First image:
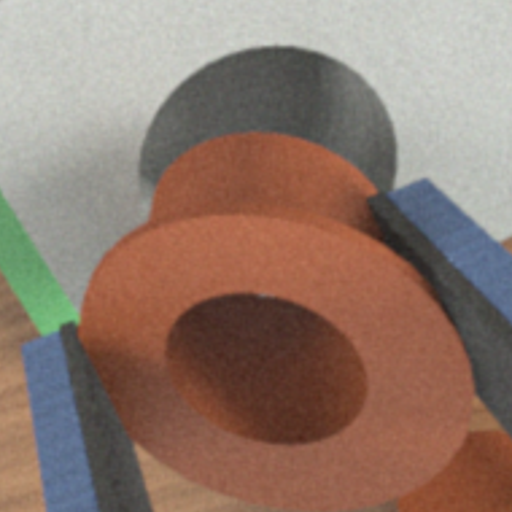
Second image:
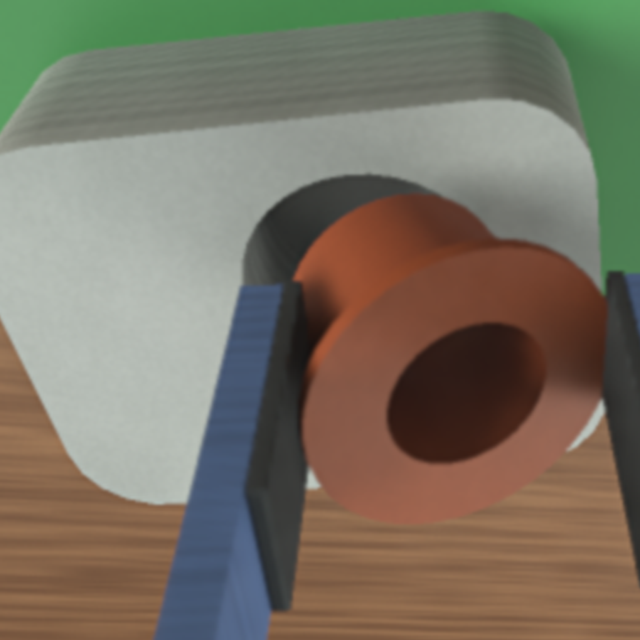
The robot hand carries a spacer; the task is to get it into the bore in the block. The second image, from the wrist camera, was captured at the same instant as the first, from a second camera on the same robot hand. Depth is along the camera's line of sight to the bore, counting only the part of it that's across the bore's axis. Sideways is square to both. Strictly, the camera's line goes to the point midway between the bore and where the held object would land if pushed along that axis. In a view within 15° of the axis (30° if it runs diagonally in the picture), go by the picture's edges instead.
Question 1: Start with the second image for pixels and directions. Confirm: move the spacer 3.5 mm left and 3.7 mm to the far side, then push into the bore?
No. Swing the spacer's tail end 22° left and 3° to the far side, pivoting on its leading end. Then make that move, and guide it straight in.
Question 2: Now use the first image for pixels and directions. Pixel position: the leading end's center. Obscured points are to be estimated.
(267, 231)
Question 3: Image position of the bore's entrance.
(267, 168)
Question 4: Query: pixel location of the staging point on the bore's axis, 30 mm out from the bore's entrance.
(380, 314)
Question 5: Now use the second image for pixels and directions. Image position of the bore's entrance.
(370, 284)
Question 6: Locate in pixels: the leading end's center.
(397, 293)
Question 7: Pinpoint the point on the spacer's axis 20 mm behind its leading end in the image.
(463, 387)
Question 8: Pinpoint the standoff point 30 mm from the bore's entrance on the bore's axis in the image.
(358, 444)
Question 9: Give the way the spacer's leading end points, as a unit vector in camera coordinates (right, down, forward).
[-0.46, -0.55, 0.70]
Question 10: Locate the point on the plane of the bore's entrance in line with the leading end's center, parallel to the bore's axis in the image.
(399, 261)
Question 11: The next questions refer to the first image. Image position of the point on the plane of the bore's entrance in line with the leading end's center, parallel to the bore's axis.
(248, 203)
